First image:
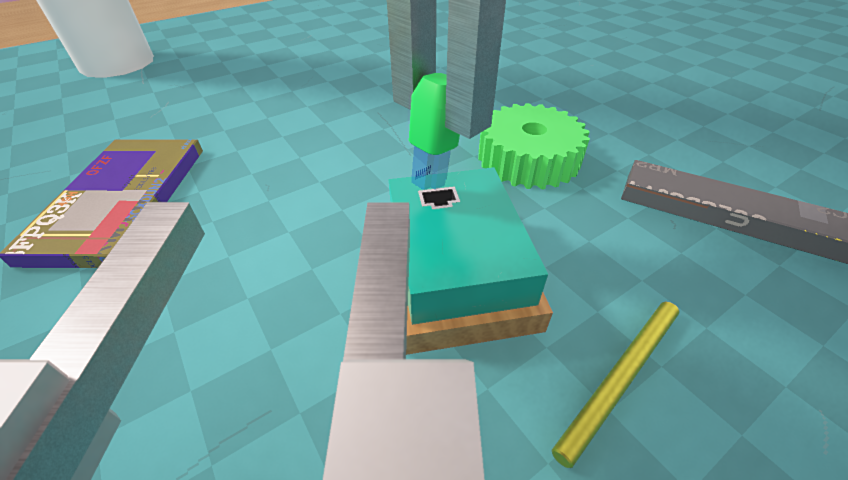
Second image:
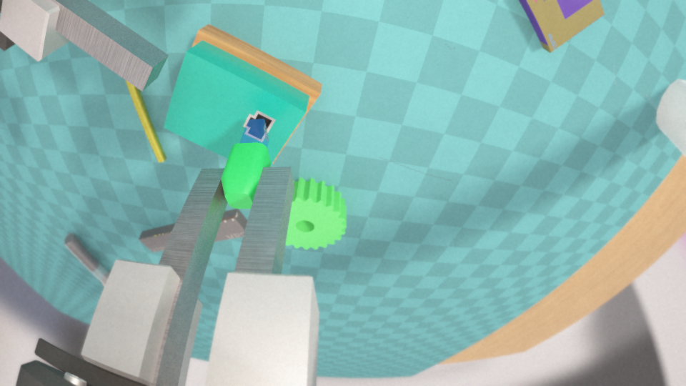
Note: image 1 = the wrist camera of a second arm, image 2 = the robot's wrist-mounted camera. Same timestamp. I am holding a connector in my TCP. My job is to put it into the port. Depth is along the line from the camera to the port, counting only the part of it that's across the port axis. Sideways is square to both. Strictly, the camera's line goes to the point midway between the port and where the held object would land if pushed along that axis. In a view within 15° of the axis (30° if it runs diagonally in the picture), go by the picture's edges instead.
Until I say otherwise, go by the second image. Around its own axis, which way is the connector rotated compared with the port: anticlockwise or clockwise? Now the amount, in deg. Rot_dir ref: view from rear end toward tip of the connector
anticlockwise, 34 degrees

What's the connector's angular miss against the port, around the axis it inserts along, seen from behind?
34 degrees counterclockwise

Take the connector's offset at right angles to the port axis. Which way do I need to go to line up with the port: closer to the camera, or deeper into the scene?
Deeper into the scene.

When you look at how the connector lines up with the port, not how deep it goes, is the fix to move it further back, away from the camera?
Yes

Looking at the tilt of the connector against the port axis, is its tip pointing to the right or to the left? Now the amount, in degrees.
left, 4 degrees

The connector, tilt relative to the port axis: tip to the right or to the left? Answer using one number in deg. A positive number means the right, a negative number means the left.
-4

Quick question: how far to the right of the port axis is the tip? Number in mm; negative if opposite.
0

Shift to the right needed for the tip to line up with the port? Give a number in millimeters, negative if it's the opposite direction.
0

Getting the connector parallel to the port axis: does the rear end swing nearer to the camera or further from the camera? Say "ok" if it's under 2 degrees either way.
nearer
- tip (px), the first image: (429, 181)
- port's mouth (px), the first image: (438, 196)
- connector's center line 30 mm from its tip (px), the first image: (438, 100)
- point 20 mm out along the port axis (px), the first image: (439, 150)
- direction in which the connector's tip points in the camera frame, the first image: [-0.09, 0.77, 0.64]
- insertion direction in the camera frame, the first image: [0.01, 0.71, 0.71]
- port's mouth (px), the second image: (259, 126)
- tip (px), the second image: (259, 129)
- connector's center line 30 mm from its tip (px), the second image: (243, 185)
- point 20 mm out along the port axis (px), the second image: (248, 154)
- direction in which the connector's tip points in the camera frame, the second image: [0.00, -0.79, 0.61]
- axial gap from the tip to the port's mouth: 7 mm
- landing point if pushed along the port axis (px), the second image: (263, 120)
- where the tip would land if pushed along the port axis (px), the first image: (429, 197)
